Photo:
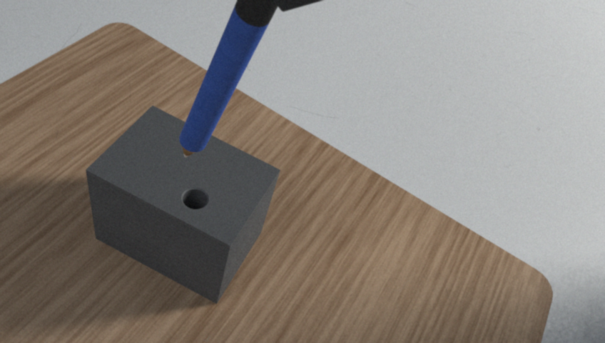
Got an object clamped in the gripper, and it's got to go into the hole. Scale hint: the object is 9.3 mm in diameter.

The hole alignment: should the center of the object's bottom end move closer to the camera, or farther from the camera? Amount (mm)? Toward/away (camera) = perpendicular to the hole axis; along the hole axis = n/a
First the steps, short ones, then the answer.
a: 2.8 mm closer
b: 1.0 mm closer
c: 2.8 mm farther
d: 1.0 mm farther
Lower end at (185, 156), hole at (195, 198)
Gap along the axis ≈ 28.7 mm
Pushed straight in, it lands at (181, 203)
Its miss has a component of 5.7 px closer to the camera
Scale that way ≈ 2.06 px/mm
Offset = 5.7 / 2.06 = 2.8 mm
Answer: c
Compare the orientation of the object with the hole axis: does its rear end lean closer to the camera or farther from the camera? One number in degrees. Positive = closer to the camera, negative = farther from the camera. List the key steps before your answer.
If it were straight, the object would be seen about 40° from end-on
It's seen about 32° from end-on
Its rear end leans 40 - 32 = 8° closer to the camera, so its lower end points farther from the camera
Answer: 8
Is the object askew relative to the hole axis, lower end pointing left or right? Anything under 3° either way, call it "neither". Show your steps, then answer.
Lower end at (185, 156)
50 mm back along its center line: (226, 69)
If it were straight, that would be at (195, 42)
The difference has a component of 33.8 px right
At about 3.66 px/mm, that's 33.8 / 3.66 = 9.2 mm
Its rear end leans asin(9.2 / 50) = 11° that way, so its lower end points left
Answer: left
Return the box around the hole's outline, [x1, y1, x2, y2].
[182, 188, 207, 208]
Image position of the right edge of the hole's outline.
(207, 199)
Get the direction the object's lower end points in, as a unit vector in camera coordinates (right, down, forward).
[-0.41, 0.46, 0.79]
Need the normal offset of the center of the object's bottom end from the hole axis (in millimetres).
5.8
